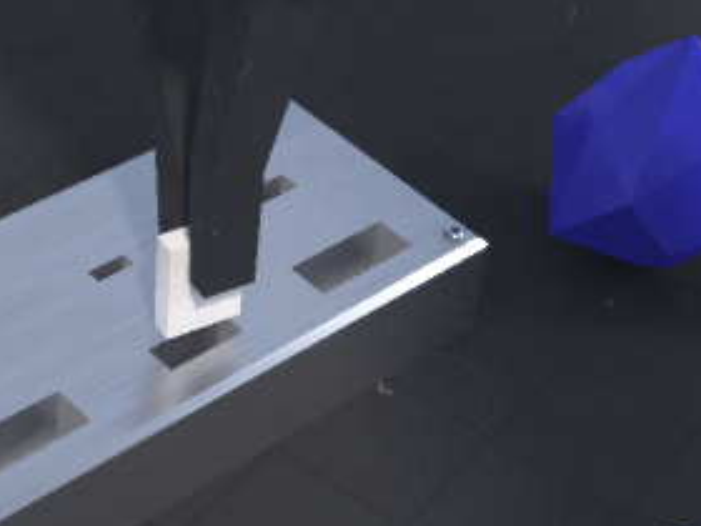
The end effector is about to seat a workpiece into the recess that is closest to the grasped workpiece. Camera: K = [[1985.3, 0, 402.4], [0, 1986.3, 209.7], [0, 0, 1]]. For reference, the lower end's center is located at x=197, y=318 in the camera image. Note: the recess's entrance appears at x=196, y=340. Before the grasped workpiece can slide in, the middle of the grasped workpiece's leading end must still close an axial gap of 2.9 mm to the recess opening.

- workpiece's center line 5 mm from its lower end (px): x=198, y=300
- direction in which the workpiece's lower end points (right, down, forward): [-0.10, 0.76, 0.64]
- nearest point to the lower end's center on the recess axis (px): x=197, y=329
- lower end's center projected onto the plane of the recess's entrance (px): x=196, y=329
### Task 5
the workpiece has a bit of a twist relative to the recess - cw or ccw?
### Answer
cw
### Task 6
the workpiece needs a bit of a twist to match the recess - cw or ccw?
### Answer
ccw
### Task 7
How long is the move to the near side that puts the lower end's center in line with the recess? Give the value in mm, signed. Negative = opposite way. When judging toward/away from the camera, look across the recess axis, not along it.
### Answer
+3.1
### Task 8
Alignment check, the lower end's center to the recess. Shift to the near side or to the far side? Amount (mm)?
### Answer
3.1 mm to the near side
